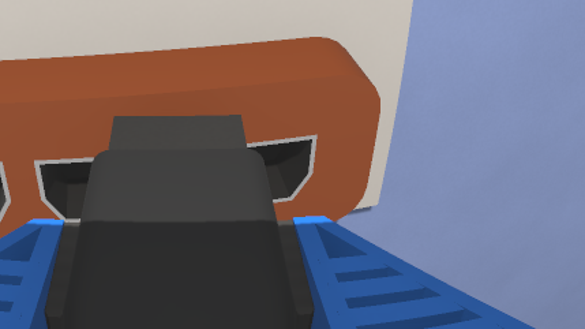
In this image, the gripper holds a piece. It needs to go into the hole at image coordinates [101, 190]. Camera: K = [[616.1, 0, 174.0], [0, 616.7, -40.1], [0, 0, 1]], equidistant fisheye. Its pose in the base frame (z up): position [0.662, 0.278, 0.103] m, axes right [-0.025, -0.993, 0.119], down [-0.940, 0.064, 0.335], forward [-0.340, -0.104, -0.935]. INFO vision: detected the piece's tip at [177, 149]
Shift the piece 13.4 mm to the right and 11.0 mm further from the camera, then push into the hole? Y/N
No. That move goes the wrong way. Tilt the piece's tail end 7 degrees to the right and 4 degrees further from the camera, pivoting on its tip. Move the piece 13.4 mm to the left and 11.0 mm further from the camera. Then push it straight in.

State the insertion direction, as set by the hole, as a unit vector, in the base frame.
[0.00, 0.00, -1.00]

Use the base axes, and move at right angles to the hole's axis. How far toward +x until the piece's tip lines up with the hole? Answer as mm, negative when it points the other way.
-11.4

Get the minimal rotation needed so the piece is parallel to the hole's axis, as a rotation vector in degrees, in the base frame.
[7, -4, 0]

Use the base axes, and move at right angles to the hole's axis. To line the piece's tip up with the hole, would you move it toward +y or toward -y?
+y
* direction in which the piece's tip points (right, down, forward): [0.00, -0.28, 0.96]
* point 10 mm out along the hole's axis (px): [103, 229]
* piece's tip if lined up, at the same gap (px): [102, 207]
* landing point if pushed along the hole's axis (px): [174, 132]
